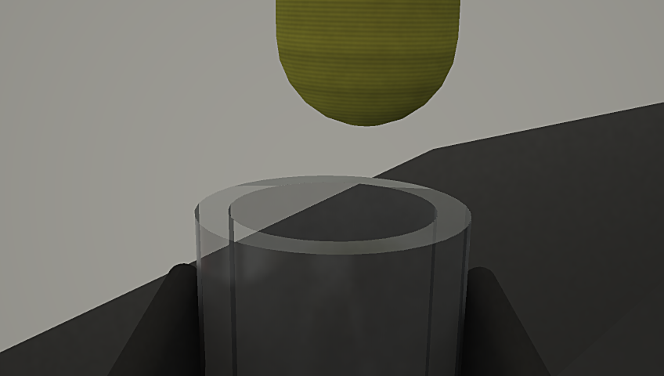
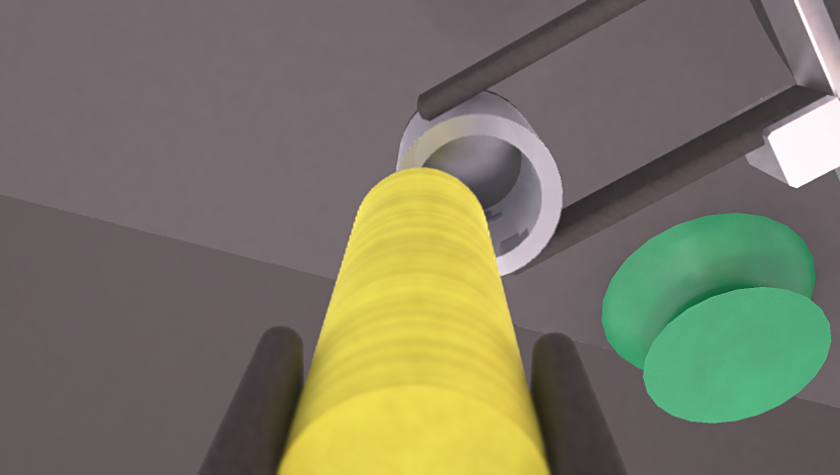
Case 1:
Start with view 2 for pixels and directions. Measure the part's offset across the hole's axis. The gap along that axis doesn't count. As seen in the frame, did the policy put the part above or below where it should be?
Below

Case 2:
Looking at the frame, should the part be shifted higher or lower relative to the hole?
Higher

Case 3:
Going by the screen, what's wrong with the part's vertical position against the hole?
It's low

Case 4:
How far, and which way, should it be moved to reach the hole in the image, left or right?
13.1 mm right

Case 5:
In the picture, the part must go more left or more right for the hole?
More right

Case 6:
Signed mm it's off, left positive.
13.1 mm
